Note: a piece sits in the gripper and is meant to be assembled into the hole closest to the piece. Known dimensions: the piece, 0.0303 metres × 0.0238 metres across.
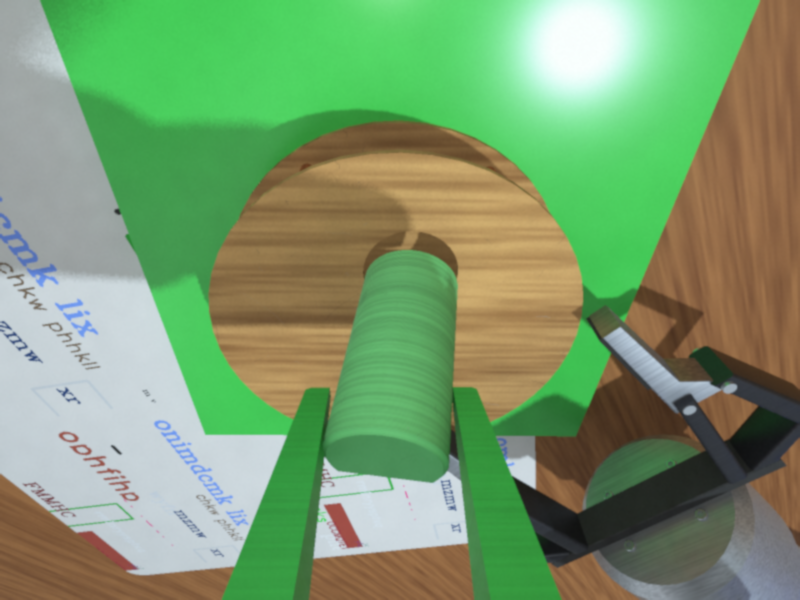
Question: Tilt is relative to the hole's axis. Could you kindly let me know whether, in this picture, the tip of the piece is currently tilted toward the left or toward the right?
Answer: The tip is tilted toward the right.
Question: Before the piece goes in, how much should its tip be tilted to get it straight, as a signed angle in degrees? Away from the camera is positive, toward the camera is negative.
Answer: +8.3°
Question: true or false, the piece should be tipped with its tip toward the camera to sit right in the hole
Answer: false
